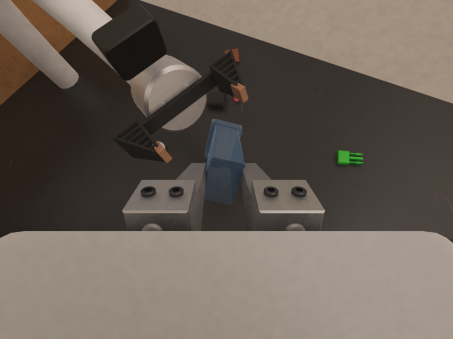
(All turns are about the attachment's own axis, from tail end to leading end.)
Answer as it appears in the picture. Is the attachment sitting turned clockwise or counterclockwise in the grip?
Clockwise

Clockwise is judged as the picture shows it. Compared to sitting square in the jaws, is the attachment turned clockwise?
Yes

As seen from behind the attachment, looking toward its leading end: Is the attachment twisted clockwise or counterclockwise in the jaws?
Clockwise
